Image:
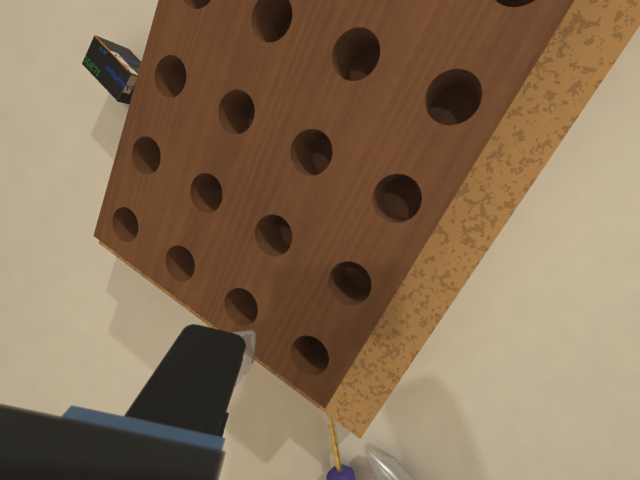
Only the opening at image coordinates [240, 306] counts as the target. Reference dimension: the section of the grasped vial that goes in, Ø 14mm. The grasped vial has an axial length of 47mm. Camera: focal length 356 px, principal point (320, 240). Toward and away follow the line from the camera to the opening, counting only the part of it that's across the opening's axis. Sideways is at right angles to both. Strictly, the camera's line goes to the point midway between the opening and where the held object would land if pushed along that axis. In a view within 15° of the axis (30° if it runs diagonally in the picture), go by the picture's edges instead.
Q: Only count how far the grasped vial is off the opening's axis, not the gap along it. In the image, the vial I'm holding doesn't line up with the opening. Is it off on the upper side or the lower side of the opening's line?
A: lower
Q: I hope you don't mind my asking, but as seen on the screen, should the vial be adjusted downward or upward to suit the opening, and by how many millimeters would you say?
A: Upward, 10.8 mm
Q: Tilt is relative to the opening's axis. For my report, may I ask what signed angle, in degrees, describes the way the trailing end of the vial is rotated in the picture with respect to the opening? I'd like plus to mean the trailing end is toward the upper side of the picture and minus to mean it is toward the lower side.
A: -7°
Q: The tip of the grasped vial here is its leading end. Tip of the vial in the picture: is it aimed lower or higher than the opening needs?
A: higher
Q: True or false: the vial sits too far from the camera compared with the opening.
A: False
